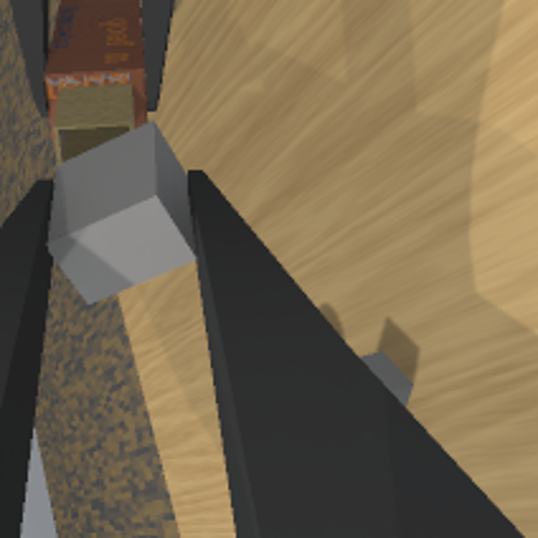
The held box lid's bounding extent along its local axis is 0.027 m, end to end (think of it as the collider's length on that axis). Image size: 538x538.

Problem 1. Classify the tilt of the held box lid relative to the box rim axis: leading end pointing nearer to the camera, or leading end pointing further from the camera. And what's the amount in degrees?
3° nearer
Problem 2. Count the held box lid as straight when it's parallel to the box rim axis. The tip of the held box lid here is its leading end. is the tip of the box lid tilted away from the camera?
no
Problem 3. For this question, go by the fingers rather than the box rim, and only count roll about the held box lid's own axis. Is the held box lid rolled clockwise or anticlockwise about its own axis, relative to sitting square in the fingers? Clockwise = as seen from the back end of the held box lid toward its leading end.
Anticlockwise
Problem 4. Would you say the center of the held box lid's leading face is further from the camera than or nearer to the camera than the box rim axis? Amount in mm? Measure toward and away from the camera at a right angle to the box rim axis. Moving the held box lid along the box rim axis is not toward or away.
0.9 mm nearer
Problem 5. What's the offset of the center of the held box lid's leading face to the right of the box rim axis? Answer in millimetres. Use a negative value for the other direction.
6.2
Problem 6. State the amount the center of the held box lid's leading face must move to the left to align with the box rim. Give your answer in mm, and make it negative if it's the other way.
6.2
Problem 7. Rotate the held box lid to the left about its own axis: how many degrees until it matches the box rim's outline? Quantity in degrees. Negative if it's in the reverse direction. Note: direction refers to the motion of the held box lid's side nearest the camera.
-25
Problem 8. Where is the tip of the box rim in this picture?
[95, 146]
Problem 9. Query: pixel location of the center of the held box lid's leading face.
[123, 171]
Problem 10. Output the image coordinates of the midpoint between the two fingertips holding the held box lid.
[121, 194]
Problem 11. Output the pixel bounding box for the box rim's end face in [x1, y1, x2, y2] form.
[53, 122, 136, 170]
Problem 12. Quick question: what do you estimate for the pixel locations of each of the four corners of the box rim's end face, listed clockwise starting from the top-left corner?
[53, 127], [133, 122], [136, 165], [58, 170]
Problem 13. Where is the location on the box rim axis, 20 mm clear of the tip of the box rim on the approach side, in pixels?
[92, 193]
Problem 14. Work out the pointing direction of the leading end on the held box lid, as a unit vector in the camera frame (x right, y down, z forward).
[0.00, -0.49, 0.87]
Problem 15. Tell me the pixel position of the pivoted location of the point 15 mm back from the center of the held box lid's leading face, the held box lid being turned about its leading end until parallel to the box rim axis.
[124, 209]
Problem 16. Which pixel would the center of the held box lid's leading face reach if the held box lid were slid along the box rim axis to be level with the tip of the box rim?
[123, 143]
